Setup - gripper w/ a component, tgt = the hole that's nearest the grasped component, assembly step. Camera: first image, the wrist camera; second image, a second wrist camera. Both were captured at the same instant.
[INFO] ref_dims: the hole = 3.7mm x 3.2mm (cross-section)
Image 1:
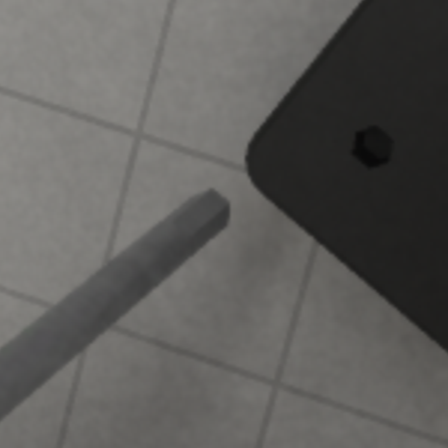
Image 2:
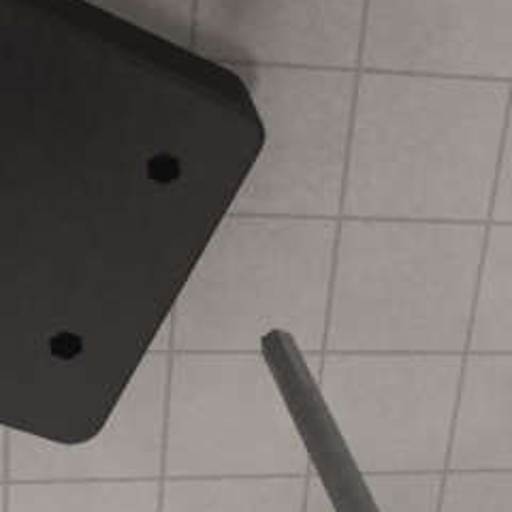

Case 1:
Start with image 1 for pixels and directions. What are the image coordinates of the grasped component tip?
(211, 209)
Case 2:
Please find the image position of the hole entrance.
(372, 147)
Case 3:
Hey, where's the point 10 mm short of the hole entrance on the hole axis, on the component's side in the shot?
(343, 171)
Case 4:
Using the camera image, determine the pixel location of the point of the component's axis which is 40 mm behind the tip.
(10, 375)
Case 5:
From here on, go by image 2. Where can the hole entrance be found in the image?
(163, 169)
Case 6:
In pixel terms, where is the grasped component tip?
(276, 342)
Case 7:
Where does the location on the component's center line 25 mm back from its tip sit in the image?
(344, 484)
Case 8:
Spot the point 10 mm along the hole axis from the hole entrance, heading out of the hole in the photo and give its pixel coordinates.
(181, 215)
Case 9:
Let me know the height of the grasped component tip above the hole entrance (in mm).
33 mm
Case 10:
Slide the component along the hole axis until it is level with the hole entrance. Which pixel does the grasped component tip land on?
(207, 176)
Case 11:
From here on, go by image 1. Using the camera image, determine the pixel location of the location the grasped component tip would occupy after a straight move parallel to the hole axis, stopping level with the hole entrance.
(322, 123)
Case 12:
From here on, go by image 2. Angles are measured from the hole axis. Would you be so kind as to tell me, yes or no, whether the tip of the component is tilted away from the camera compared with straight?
Yes
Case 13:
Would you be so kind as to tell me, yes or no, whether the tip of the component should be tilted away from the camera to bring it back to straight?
No
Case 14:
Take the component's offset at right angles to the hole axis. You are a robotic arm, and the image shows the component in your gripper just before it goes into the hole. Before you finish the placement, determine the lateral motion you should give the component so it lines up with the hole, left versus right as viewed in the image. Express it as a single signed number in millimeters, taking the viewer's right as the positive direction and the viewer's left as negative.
-4 mm
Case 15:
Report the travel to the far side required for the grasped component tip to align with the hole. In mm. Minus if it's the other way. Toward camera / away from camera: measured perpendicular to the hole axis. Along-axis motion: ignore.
-2
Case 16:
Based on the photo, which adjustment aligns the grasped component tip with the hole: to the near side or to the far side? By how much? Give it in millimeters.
near side, 2 mm
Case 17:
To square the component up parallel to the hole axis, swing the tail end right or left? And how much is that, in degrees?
left, 2°
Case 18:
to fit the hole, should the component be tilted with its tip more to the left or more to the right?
right
